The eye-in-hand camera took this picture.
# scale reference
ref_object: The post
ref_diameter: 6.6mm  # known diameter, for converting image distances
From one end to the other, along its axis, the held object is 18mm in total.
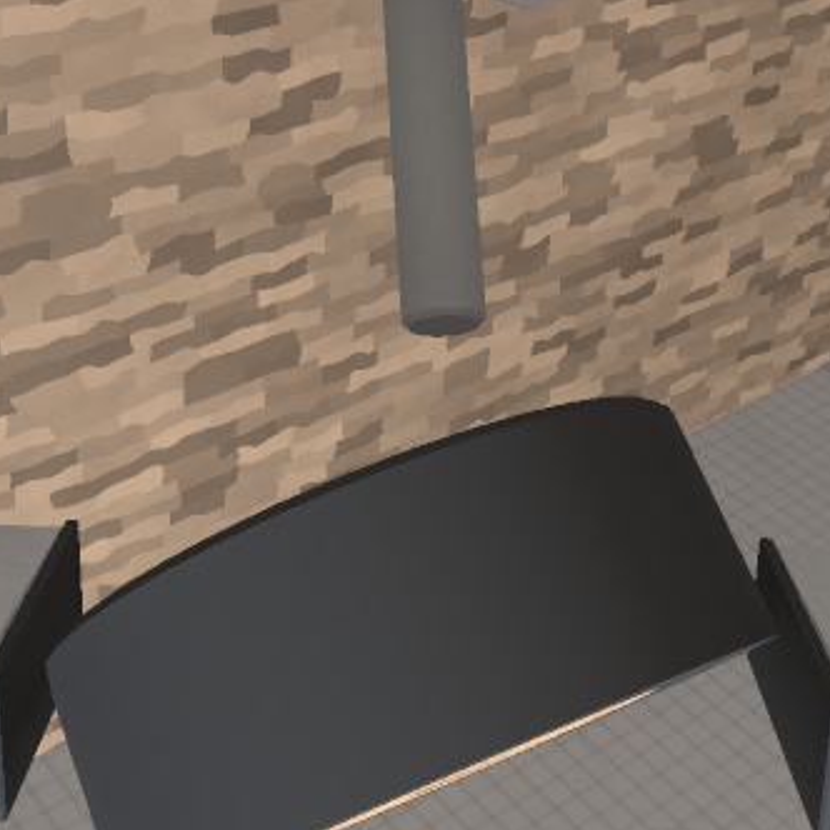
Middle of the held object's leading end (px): x=365, y=541
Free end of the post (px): x=444, y=326
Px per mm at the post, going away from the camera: 3.8
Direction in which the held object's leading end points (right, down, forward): [-0.38, -0.88, 0.29]
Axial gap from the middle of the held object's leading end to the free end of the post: 16.6 mm
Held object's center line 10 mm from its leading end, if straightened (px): x=372, y=683
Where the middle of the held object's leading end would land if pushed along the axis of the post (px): x=354, y=323

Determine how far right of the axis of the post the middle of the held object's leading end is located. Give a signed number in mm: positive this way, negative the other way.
-6.8

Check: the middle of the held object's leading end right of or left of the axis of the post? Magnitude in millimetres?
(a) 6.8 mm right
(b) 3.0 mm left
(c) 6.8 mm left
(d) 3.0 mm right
c

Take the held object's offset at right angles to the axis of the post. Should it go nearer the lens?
No

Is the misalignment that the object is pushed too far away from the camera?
No

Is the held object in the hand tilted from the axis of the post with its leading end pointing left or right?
Left

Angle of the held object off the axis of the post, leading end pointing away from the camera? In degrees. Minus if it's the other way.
1

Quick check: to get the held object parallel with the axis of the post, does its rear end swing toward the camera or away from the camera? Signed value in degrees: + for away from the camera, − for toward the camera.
1
